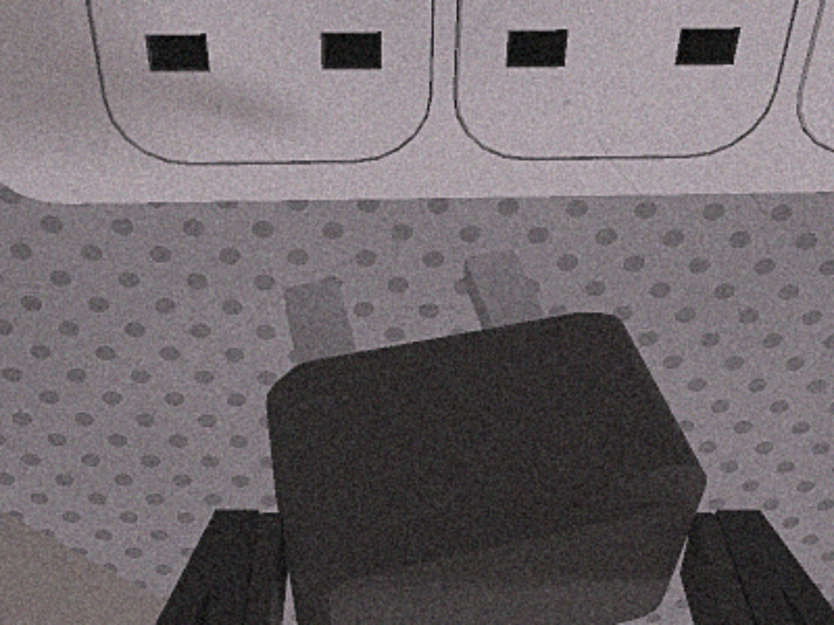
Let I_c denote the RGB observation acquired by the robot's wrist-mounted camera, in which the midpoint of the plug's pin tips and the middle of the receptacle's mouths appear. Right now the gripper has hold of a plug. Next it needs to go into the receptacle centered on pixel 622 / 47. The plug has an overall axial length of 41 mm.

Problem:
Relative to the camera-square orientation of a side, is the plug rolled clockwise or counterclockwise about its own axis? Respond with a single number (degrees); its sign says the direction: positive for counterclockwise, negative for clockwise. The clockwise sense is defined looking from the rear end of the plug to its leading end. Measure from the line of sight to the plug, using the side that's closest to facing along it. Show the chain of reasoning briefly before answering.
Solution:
Across its leading end, its midline runs from (284, 296) to (511, 258)
Square to the camera, that would run from (289, 315) to (510, 239)
So it's rolled about 14° clockwise
Answer: -14

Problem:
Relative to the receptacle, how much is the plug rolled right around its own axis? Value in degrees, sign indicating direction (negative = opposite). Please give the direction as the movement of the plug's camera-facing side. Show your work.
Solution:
Across its leading end, its midline runs from (284, 296) to (511, 258)
Matched to the receptacle, that would run from (284, 296) to (511, 258)
So it's rolled about 0°
Answer: 0

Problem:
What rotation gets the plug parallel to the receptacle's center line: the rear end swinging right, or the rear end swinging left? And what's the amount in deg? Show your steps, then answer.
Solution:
Leading end at (400, 277)
30 mm back along its center line: (474, 495)
If it were straight, that would be at (411, 481)
The difference has a component of 53.6 px right
At about 10.22 px/mm, that's 53.6 / 10.22 = 5.2 mm
Its rear end leans asin(5.2 / 30) = 10° that way, so its leading end points left
Answer: 10° left

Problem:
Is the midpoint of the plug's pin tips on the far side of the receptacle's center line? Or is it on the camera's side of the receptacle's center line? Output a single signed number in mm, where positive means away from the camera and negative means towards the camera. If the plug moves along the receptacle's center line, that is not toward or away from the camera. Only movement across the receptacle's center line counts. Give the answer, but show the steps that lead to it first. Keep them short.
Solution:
Leading end at (400, 277), receptacle at (622, 47)
Gap along the axis ≈ 20.6 mm
Pushed straight in, it lands at (395, 179)
Its miss has a component of 76.5 px away from the camera
Scale that way ≈ 6.36 px/mm
Offset = 76.5 / 6.36 = 12.0 mm
Answer: 12.0

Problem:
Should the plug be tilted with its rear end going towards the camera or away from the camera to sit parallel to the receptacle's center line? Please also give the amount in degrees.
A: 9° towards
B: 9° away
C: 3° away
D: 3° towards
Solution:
A

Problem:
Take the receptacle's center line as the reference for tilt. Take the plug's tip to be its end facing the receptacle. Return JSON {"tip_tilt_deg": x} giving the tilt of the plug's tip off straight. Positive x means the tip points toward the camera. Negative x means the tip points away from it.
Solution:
{"tip_tilt_deg": 9}
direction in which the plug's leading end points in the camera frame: [-0.24, -0.61, 0.76]
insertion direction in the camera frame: [-0.03, -0.54, 0.84]
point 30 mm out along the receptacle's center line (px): (686, 181)
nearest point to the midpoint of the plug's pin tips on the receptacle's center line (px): (663, 133)
